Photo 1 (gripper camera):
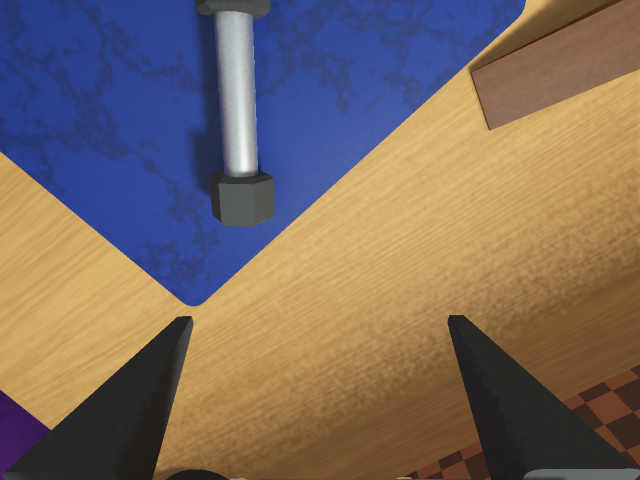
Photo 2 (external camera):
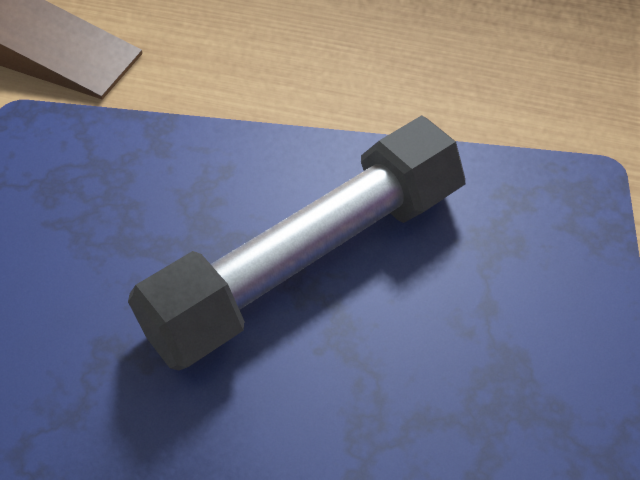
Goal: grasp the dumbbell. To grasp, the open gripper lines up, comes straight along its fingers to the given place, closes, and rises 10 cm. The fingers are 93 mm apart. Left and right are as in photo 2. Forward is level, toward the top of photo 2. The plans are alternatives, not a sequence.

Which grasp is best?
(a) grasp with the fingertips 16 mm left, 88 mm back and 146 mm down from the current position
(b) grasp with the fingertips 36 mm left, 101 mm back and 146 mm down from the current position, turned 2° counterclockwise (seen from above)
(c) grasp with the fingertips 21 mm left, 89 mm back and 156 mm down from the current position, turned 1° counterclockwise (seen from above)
(c)

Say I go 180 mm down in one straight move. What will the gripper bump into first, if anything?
The dumbbell

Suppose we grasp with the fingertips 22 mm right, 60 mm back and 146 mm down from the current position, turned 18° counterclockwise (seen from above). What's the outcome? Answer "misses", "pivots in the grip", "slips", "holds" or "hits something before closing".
slips

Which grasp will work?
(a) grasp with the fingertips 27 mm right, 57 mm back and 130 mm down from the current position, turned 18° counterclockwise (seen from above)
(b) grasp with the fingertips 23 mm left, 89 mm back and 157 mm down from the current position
(b)

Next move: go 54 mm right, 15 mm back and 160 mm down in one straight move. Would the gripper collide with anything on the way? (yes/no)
no

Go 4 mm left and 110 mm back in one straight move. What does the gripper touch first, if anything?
Nothing

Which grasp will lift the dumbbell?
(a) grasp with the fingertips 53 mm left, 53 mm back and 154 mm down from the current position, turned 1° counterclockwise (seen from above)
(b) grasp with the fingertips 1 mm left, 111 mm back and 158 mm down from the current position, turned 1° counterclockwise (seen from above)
(b)

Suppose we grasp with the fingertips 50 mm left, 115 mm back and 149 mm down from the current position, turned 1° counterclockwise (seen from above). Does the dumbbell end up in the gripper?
No

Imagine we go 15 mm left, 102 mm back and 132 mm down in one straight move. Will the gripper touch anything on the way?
No

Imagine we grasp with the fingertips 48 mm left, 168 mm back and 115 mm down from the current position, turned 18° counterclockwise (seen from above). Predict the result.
The fingers miss it, and close on air.

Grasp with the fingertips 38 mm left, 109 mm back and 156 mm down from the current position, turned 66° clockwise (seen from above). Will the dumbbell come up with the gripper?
No

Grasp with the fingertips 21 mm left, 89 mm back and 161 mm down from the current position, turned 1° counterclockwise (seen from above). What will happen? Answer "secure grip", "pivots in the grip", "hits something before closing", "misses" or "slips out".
secure grip
